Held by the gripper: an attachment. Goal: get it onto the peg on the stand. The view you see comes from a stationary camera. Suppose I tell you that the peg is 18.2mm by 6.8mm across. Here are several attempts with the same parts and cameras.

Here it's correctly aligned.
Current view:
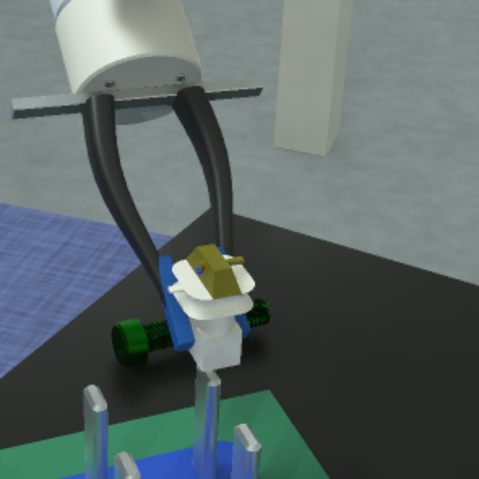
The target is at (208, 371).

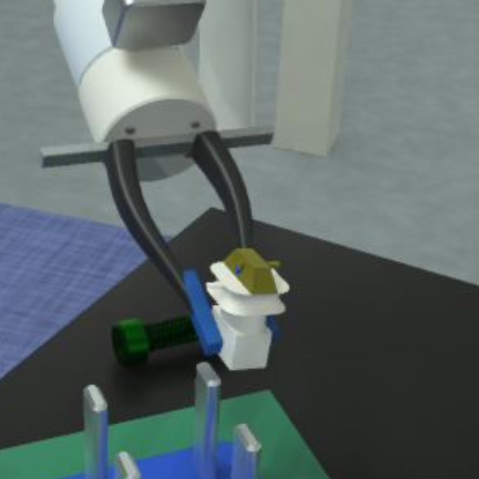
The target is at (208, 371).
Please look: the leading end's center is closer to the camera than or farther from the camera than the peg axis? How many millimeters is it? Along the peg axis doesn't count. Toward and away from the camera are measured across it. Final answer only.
9.8 mm farther

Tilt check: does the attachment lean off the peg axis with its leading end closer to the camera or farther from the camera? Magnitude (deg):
8° closer

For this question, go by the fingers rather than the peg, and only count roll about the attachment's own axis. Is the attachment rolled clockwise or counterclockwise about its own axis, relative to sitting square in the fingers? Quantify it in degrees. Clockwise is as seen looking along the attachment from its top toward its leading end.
0°

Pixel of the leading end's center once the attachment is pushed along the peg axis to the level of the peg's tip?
(235, 359)

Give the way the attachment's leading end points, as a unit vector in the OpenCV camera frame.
[-0.20, 0.92, 0.33]

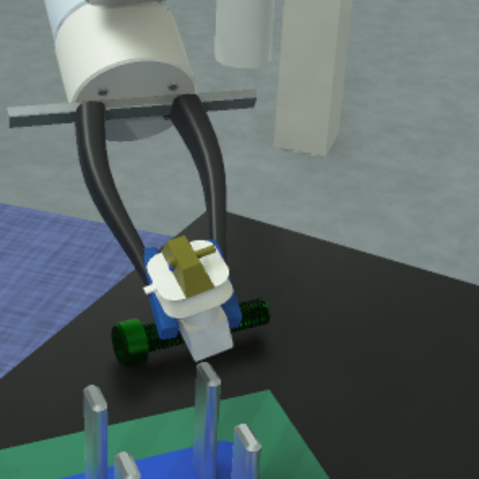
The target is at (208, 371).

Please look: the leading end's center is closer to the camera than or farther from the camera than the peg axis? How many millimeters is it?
1.9 mm farther

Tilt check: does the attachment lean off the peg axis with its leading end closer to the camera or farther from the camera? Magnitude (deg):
10° farther

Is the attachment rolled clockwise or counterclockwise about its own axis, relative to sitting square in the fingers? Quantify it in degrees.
2° counterclockwise

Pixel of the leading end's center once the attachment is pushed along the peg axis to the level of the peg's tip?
(202, 368)

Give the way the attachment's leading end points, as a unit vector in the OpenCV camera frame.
[0.09, 0.77, 0.63]

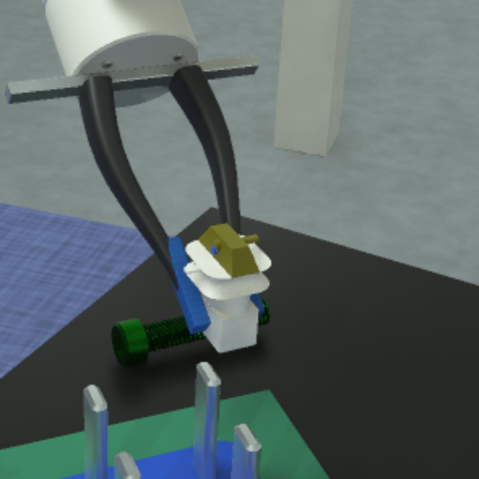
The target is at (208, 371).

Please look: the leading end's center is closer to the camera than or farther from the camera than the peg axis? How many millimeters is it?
2.1 mm closer

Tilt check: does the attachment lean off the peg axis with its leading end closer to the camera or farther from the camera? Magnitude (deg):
0°

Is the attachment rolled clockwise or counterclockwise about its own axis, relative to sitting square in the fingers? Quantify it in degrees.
0°

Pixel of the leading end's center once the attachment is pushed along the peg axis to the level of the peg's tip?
(221, 374)

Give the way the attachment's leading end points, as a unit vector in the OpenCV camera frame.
[-0.11, 0.88, 0.47]

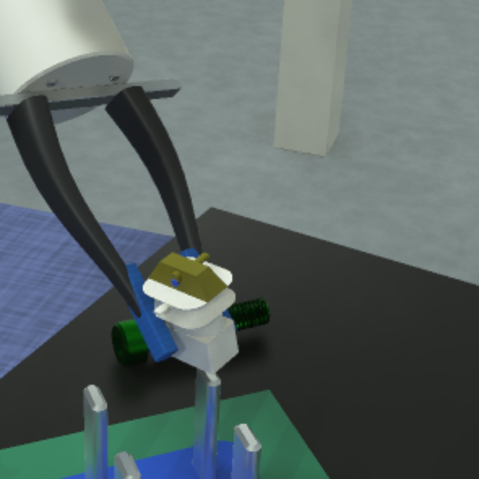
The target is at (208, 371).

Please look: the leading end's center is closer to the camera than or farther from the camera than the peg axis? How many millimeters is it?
3.5 mm closer

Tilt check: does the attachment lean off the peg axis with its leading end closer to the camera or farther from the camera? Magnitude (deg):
4° farther

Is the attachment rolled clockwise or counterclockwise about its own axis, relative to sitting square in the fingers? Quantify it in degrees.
4° counterclockwise

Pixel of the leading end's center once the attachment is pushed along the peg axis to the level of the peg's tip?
(200, 375)

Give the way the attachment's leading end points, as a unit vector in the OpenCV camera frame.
[0.07, 0.83, 0.55]

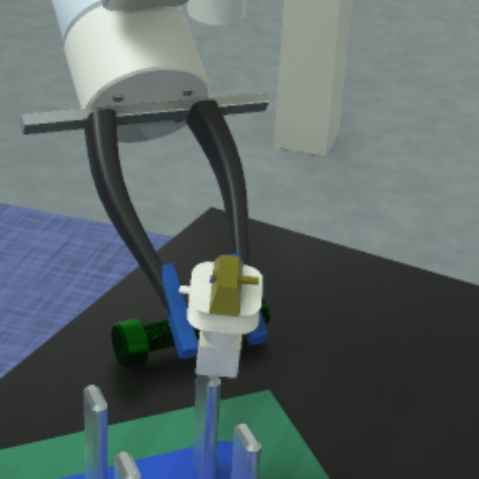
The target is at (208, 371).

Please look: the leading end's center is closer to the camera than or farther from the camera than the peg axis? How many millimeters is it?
0.8 mm farther

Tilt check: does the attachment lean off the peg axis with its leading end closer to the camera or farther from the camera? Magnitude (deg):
9° farther

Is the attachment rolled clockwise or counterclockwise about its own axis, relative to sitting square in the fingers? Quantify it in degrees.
24° clockwise

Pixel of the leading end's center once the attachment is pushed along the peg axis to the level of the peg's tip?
(217, 370)

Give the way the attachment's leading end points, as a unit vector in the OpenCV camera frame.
[-0.17, 0.79, 0.59]

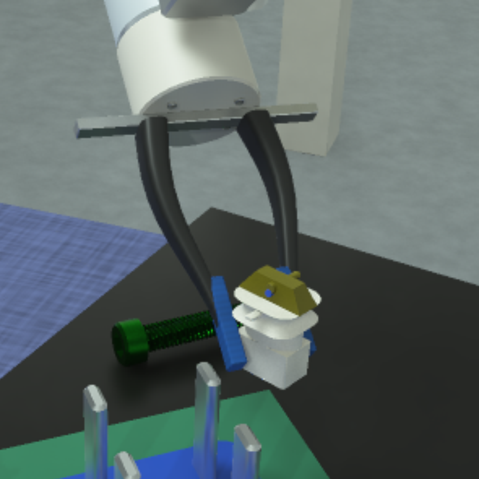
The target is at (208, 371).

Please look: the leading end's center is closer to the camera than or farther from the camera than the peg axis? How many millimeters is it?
1.1 mm farther

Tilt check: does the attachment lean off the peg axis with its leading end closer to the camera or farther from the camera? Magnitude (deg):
1° closer

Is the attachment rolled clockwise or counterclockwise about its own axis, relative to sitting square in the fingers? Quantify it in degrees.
28° counterclockwise

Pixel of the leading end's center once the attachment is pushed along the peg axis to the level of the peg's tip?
(269, 372)

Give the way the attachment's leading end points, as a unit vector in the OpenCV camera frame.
[-0.13, 0.89, 0.44]

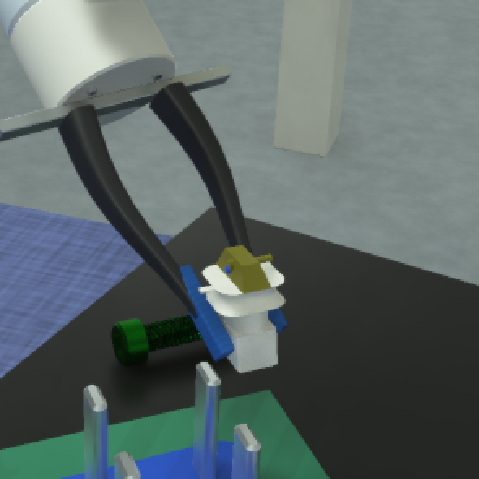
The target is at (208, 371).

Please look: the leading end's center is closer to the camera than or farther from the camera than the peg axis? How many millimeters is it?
4.3 mm closer

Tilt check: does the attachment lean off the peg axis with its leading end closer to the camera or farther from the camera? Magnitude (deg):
7° closer

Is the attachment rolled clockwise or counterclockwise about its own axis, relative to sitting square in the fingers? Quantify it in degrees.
19° clockwise

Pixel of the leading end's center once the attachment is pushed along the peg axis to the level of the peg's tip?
(245, 378)

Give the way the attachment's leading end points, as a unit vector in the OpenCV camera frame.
[0.00, 0.93, 0.37]
